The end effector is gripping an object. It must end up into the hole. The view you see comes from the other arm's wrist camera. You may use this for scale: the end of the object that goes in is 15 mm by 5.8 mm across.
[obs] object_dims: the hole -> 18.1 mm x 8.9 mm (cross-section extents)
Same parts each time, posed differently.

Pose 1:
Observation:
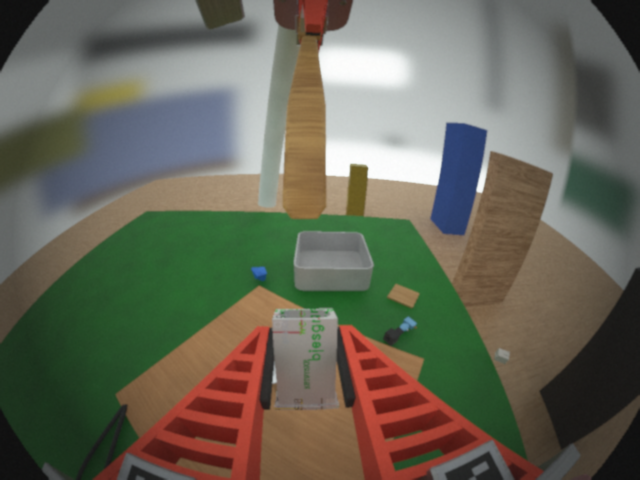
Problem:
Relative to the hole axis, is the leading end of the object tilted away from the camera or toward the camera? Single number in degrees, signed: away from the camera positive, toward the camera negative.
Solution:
0
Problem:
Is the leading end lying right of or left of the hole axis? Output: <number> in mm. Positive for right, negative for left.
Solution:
0.0
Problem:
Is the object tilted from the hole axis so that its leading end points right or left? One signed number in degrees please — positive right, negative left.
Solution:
0
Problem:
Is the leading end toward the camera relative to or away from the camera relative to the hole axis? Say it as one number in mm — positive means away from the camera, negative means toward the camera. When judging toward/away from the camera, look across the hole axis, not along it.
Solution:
0.0
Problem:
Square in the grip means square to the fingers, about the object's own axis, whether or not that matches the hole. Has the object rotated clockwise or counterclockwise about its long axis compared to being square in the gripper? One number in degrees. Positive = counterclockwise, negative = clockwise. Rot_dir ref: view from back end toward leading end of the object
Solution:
0
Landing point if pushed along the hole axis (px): (304, 313)

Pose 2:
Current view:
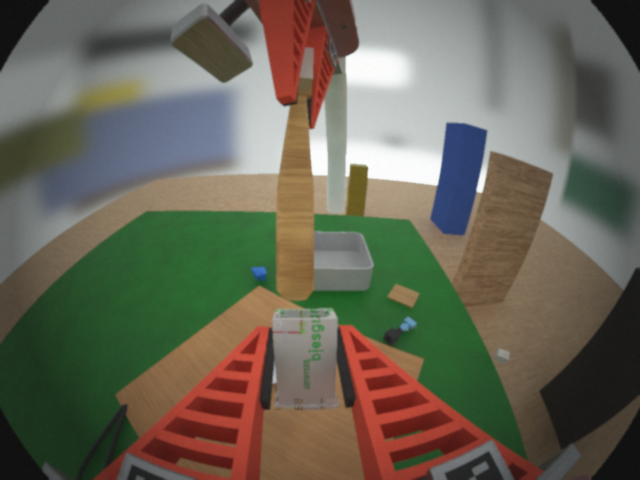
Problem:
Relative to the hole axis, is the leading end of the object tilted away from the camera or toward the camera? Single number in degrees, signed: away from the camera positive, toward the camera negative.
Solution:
+1
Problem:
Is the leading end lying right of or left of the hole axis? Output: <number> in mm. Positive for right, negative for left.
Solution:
-3.3
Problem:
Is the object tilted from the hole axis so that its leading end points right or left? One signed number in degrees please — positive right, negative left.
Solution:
0
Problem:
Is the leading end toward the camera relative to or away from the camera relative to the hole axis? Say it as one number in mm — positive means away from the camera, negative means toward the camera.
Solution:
+14.0
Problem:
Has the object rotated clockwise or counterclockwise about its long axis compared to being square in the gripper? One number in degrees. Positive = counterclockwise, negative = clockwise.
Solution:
+27
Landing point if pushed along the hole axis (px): (295, 303)

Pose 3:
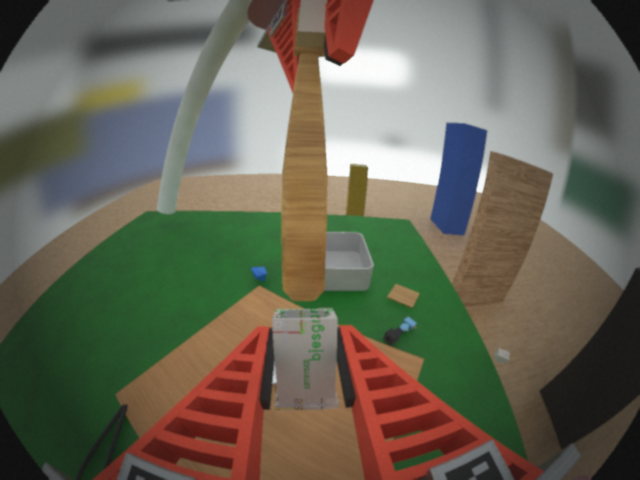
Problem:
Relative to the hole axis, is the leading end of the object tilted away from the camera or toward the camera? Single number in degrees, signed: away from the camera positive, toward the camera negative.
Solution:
+13
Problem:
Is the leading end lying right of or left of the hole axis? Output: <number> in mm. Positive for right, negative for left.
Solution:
-0.2
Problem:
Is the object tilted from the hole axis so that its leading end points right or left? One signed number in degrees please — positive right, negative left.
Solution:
0
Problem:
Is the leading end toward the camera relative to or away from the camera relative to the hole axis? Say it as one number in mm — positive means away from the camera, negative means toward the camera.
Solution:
+4.9
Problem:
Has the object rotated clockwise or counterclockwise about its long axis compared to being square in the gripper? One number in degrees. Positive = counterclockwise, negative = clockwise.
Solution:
-27
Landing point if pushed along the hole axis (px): (304, 309)
